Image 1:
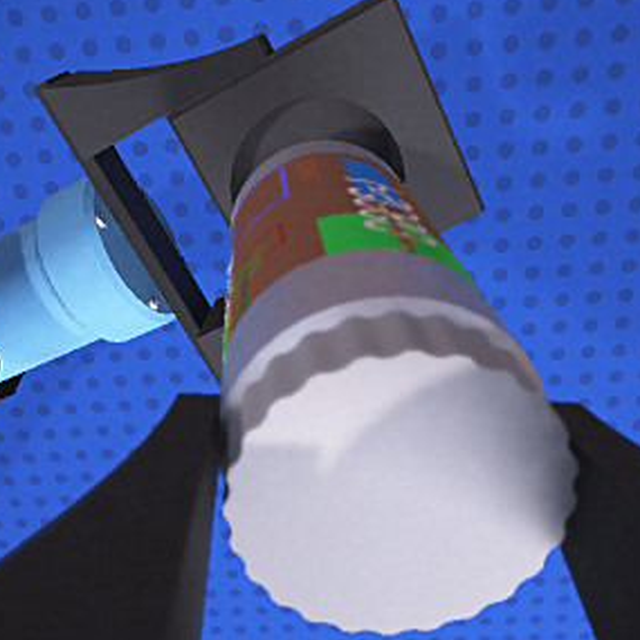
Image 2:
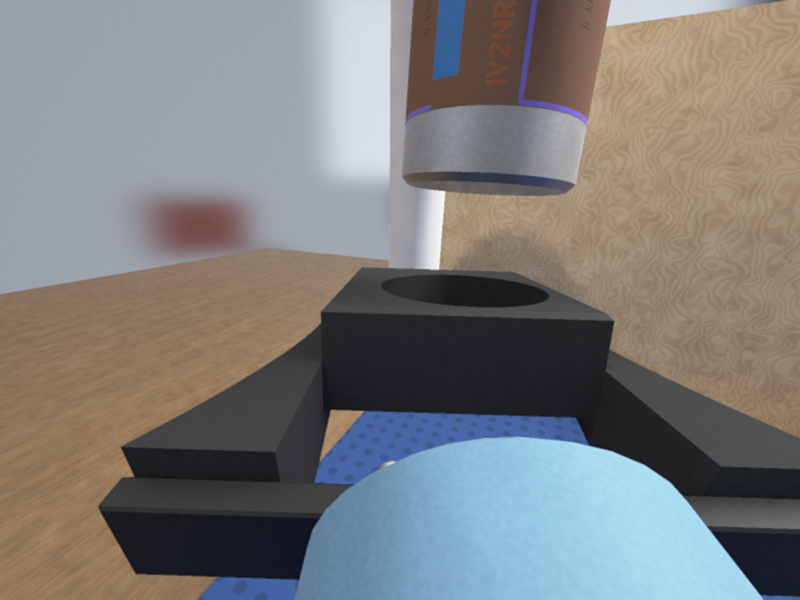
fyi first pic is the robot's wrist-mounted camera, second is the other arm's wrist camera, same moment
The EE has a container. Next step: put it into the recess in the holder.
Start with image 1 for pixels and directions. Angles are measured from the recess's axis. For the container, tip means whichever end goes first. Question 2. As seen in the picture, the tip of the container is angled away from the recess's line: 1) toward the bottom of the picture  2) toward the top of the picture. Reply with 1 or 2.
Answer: 2
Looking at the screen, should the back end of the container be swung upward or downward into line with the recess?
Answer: upward
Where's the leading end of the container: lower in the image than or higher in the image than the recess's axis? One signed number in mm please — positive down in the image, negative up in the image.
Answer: 5.2
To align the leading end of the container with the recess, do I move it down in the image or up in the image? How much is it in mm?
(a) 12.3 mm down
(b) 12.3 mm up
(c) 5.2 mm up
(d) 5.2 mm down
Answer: c
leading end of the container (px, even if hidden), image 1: (320, 229)
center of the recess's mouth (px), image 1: (317, 186)
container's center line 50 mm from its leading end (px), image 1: (340, 301)
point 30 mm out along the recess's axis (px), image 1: (327, 209)
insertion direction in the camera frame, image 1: [-0.02, -0.39, 0.92]
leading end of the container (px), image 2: (483, 189)
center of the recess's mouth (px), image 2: (461, 287)
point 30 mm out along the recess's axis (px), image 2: (468, 194)
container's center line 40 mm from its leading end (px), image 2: (502, 37)
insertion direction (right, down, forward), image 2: [-0.03, 0.97, 0.23]
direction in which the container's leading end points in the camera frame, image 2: [-0.07, 0.96, 0.26]
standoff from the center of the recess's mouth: 31.4 mm
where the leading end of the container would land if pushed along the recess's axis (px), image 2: (474, 290)
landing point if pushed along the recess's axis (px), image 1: (310, 203)
